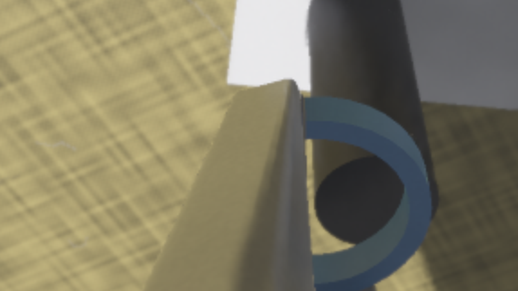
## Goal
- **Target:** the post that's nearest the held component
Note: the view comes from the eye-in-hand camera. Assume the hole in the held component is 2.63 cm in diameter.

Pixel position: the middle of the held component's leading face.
[313, 186]
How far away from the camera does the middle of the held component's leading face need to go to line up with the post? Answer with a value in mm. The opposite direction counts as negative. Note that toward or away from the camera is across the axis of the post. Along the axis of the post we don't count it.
12.2
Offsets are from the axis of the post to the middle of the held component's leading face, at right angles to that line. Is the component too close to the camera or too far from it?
Too close
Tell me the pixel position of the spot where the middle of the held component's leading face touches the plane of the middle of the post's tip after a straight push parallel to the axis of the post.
[312, 148]
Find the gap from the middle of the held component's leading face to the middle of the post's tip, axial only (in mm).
7.5
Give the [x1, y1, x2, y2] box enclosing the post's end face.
[313, 155, 439, 247]
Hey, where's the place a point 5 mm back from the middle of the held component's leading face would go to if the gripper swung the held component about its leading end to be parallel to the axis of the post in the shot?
[314, 214]
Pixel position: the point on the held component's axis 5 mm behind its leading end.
[314, 213]
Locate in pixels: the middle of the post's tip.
[376, 202]
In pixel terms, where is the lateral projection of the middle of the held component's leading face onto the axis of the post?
[381, 242]
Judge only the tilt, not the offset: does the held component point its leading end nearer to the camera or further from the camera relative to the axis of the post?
Further
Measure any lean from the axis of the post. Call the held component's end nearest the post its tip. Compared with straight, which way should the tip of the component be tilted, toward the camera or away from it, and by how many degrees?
Toward the camera, 2°
